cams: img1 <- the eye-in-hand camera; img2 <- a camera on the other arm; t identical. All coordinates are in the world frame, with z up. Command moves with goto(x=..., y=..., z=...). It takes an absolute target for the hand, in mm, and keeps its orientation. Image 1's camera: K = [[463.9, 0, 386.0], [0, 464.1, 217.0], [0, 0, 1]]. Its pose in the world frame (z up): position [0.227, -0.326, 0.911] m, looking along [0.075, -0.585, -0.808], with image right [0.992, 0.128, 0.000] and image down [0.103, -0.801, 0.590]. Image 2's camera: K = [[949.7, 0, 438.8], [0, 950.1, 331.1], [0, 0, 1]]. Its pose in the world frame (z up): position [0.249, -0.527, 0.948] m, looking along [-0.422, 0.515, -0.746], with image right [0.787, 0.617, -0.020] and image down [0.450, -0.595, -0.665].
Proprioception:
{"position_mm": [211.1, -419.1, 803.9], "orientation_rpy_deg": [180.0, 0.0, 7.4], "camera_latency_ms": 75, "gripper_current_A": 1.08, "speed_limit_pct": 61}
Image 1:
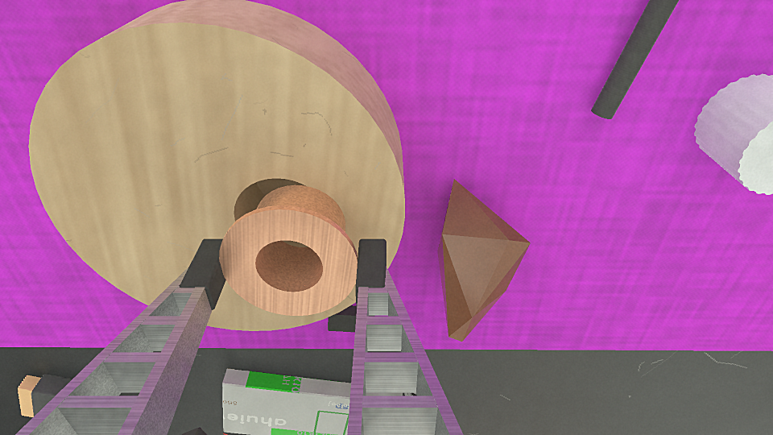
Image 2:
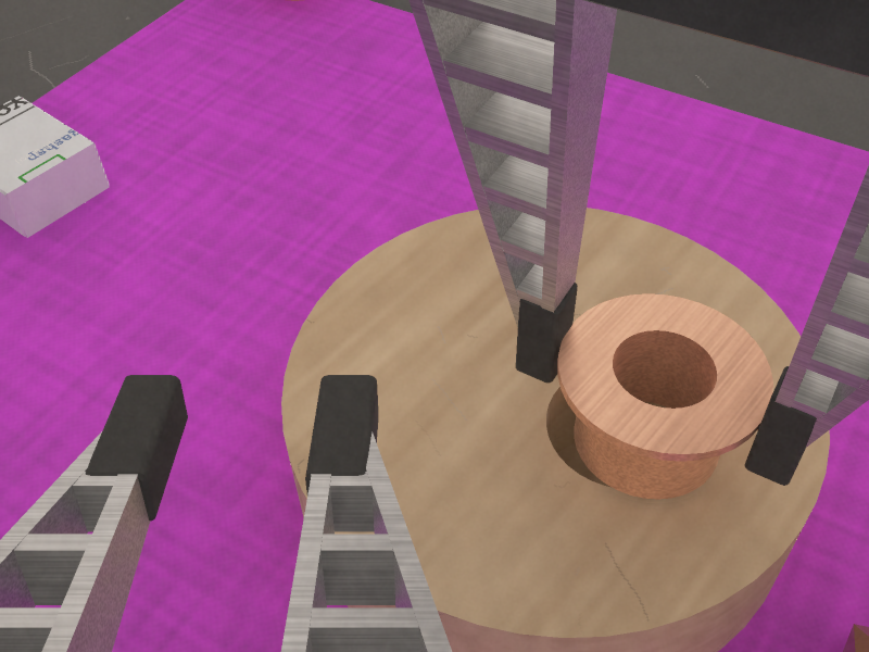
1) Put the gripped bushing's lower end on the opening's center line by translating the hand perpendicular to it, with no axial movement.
goto(x=205.4, y=-418.6, z=803.9)
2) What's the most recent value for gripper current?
1.08 A
